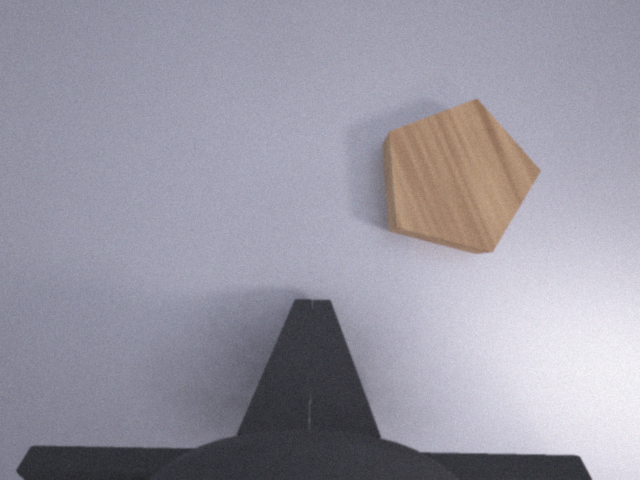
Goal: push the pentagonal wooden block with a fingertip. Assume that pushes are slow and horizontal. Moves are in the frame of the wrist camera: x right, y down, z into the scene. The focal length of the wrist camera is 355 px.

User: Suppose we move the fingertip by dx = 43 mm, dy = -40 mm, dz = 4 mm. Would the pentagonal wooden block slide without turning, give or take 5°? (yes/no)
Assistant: yes

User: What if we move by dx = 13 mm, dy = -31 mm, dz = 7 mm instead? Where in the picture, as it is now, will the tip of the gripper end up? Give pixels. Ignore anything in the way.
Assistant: (346, 225)
